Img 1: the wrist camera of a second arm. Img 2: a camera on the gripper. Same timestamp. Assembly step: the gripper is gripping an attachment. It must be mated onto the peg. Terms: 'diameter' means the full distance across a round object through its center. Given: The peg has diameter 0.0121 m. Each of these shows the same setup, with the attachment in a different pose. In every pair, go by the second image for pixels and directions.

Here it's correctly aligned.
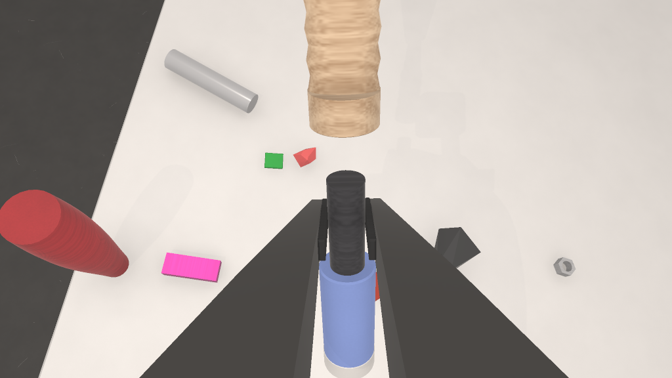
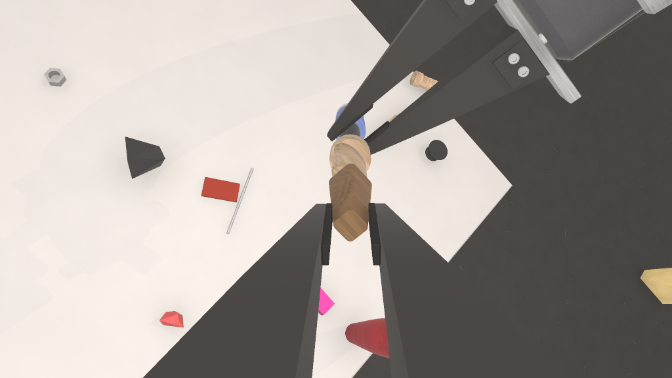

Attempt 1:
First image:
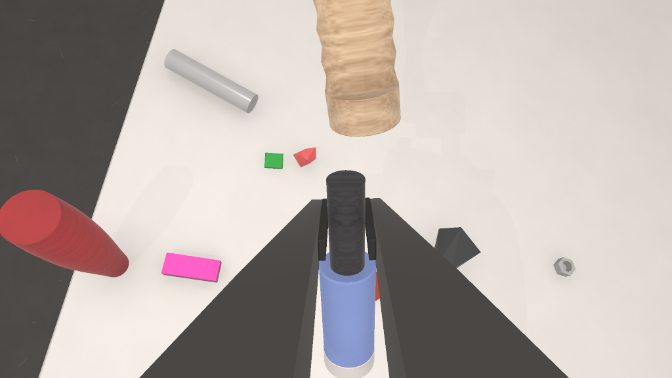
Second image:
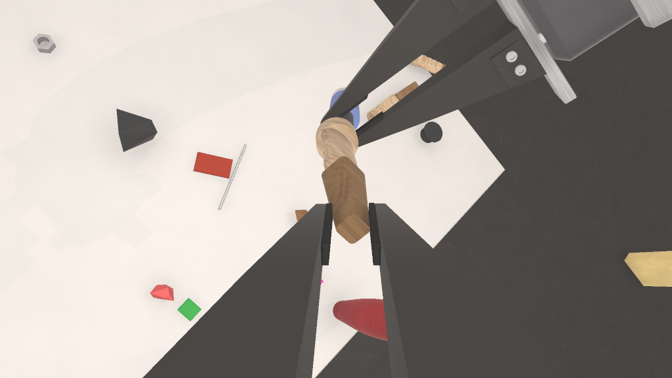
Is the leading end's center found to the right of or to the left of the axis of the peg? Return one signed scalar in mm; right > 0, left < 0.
-3.5

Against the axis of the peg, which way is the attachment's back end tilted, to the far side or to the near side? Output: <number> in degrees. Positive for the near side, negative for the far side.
-3

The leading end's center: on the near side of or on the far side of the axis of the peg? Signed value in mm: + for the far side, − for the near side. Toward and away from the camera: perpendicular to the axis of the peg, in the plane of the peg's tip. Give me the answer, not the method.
-4.6

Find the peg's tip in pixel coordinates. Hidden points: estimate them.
(343, 135)

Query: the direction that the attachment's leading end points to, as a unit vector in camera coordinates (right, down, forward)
[-0.06, -0.45, 0.89]

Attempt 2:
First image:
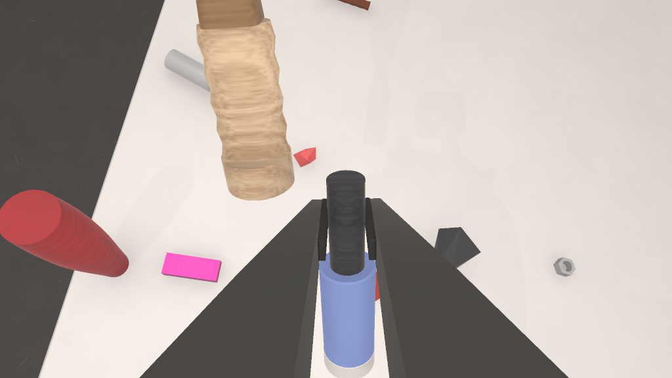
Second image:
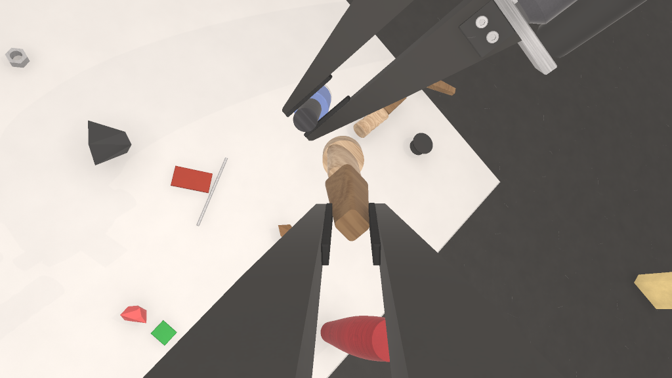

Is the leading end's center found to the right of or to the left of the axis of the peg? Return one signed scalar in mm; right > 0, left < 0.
18.6

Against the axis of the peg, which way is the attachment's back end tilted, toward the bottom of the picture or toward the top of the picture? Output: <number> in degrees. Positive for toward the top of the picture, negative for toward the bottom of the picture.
0

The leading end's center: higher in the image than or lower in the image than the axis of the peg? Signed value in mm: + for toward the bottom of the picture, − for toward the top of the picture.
17.6

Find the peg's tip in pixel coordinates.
(305, 120)

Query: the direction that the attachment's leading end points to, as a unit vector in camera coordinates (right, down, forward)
[-0.02, -0.33, 0.94]

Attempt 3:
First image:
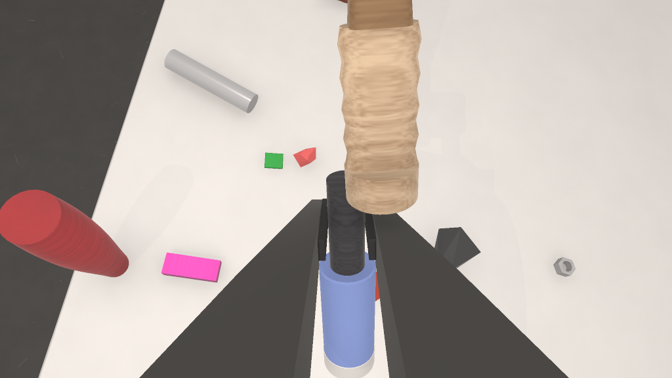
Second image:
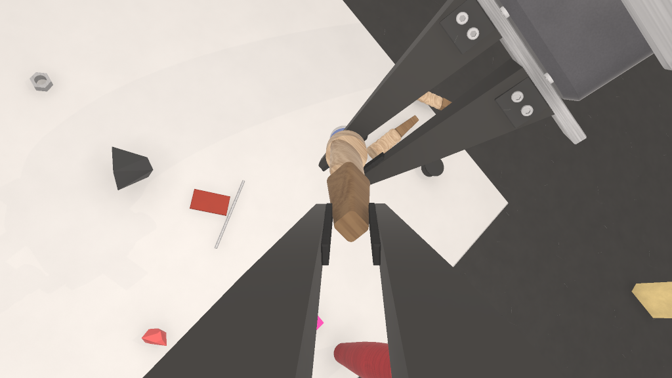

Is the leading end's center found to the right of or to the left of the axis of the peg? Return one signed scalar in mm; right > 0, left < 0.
1.5

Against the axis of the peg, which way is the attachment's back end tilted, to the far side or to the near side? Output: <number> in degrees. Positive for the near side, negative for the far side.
-2

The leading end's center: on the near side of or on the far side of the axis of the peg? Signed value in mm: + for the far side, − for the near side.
-15.0

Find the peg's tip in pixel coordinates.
(342, 177)

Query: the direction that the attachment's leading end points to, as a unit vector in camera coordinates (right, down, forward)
[0.00, -0.37, 0.93]

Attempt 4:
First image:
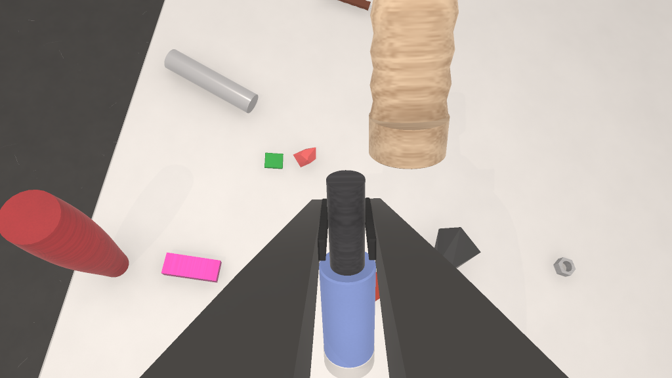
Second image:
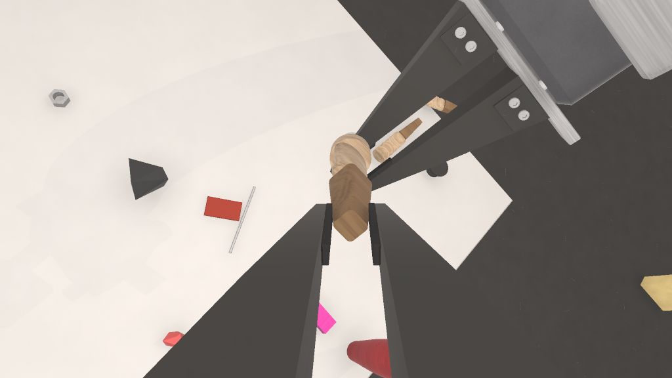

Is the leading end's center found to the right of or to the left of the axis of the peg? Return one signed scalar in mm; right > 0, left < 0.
-1.1

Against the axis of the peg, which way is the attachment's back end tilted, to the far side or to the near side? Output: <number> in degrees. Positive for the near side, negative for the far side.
0

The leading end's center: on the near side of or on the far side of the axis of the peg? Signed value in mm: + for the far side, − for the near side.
-20.5

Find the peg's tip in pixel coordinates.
(353, 182)

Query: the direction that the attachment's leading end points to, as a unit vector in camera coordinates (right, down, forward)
[0.03, -0.35, 0.94]
